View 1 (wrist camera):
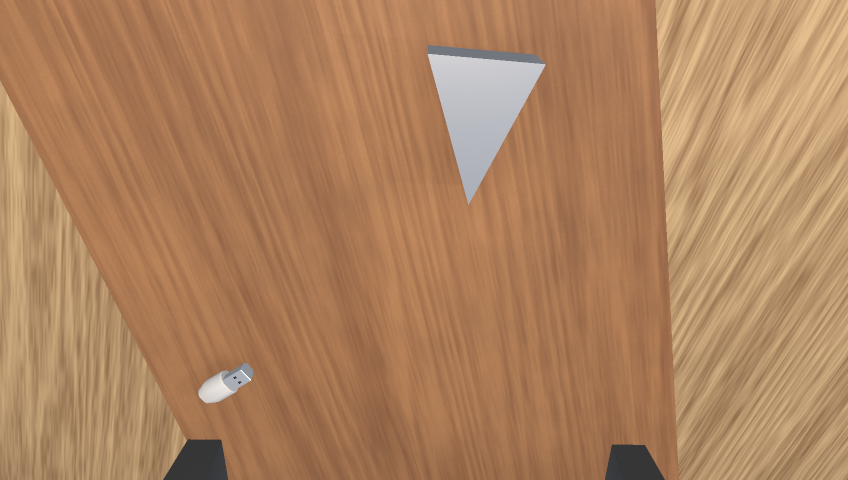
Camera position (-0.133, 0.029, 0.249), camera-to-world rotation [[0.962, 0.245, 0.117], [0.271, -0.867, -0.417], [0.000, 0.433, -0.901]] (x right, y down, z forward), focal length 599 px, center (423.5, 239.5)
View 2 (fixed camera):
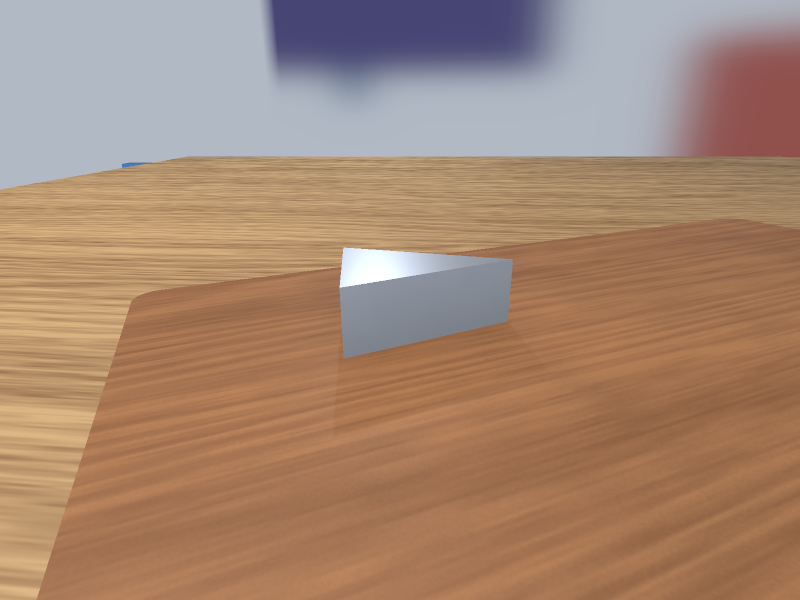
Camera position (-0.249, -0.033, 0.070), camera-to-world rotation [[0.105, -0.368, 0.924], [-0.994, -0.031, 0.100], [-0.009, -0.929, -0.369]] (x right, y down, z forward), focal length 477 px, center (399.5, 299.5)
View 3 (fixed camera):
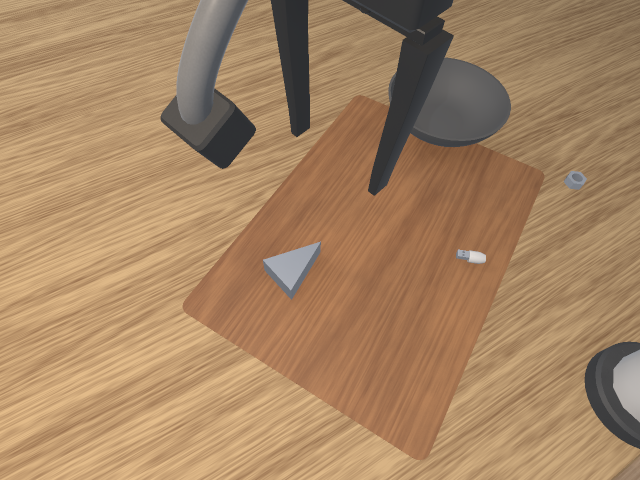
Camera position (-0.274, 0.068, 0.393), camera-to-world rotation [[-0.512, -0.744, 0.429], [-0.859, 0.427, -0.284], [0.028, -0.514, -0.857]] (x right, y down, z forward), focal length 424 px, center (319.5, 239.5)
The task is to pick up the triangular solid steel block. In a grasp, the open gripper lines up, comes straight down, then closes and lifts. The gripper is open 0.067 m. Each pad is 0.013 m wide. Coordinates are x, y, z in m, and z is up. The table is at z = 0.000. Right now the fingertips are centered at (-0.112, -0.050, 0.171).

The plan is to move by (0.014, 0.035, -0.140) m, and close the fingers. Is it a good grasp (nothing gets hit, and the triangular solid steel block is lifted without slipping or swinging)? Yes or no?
No

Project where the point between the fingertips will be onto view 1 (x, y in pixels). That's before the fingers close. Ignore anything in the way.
(483, 110)

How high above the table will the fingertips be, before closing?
0.031 m

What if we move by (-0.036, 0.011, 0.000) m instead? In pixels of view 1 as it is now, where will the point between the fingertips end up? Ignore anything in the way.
(218, 375)

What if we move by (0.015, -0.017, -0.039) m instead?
(459, 406)

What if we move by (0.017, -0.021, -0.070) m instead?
(455, 348)

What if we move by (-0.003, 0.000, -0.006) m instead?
(400, 441)
